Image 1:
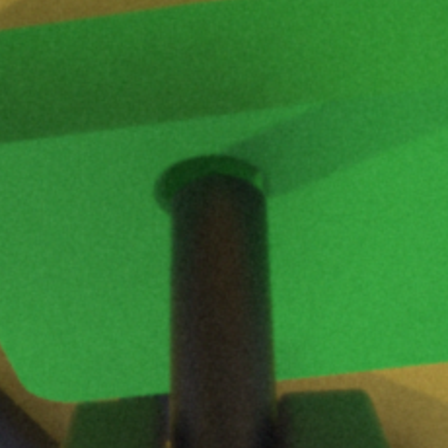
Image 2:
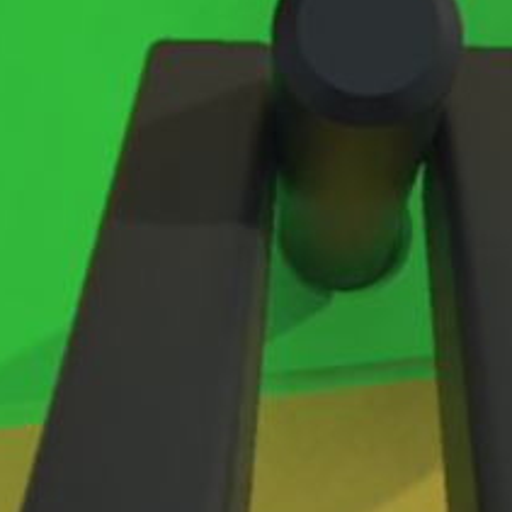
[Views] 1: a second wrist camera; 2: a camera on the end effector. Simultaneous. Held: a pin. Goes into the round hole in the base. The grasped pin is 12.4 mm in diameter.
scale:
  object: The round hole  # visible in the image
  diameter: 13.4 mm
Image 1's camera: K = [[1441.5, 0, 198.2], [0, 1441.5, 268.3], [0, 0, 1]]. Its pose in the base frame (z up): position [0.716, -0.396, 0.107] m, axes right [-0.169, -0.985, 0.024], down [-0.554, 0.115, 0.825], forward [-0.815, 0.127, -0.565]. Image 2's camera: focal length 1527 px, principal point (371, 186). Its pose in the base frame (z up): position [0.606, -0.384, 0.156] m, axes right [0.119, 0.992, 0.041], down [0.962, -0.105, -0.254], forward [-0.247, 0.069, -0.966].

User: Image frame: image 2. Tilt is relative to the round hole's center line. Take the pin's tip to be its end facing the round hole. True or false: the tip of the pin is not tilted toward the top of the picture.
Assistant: False
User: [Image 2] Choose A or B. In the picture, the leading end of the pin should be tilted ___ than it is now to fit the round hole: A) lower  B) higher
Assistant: A
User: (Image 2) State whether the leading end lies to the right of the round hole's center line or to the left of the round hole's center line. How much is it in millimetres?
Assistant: Left, 0.9 mm
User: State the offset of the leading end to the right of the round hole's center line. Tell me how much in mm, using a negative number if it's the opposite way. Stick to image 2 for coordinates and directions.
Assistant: -0.9
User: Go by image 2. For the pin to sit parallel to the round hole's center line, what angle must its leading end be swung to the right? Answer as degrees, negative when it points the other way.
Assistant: 1
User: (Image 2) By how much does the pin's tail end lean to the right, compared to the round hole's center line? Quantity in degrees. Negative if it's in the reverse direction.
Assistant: 1
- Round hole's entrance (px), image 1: (211, 191)
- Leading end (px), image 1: (218, 196)
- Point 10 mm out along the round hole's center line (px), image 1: (213, 254)
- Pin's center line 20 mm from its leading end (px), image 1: (221, 325)
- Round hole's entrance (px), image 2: (343, 230)
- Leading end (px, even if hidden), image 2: (335, 232)
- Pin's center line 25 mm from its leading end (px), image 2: (343, 182)
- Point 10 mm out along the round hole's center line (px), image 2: (346, 208)
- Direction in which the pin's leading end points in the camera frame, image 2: [-0.05, 0.21, 0.98]
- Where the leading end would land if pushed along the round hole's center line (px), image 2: (335, 235)
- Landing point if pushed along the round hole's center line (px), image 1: (218, 188)
